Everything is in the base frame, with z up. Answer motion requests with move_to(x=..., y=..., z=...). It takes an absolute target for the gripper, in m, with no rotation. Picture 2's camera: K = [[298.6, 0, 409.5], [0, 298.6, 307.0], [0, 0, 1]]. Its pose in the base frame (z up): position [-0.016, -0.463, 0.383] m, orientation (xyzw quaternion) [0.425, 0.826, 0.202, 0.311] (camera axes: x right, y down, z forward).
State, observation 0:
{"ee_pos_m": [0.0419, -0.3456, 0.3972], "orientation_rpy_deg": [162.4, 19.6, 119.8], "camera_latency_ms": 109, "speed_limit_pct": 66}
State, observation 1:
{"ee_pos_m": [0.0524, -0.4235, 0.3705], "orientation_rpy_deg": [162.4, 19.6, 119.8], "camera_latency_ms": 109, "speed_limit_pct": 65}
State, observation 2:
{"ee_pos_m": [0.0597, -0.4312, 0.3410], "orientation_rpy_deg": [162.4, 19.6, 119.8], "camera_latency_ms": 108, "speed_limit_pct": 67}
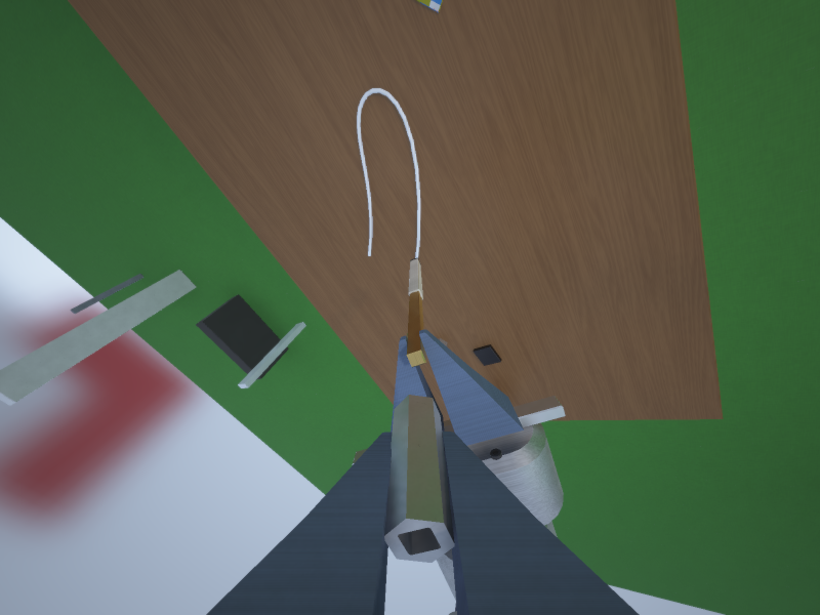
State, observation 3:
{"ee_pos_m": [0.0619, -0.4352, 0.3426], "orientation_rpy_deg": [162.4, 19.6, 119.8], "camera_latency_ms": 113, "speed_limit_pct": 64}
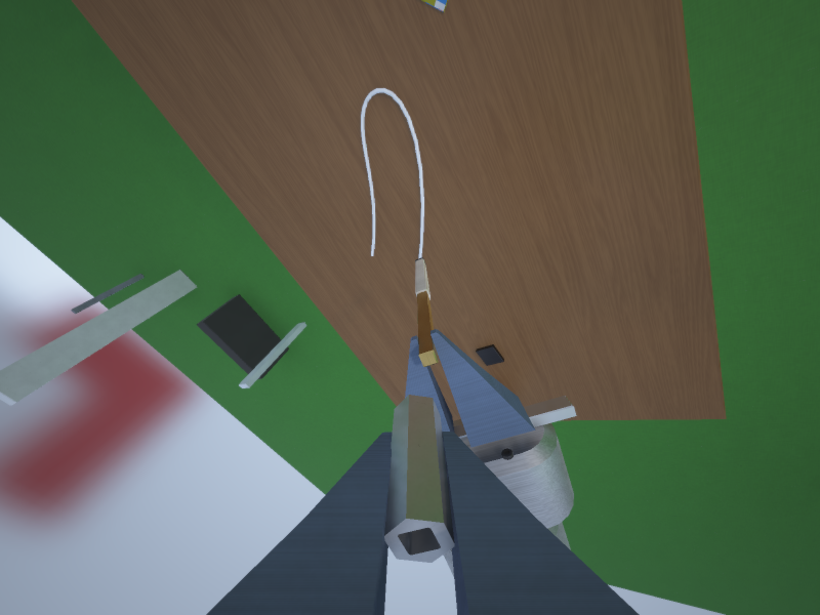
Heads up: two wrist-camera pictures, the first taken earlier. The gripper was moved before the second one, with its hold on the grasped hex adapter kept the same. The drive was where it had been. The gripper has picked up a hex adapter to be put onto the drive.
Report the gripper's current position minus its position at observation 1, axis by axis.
[0.0095, -0.0117, -0.0279]
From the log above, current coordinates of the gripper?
[0.0619, -0.4352, 0.3426]
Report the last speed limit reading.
64%
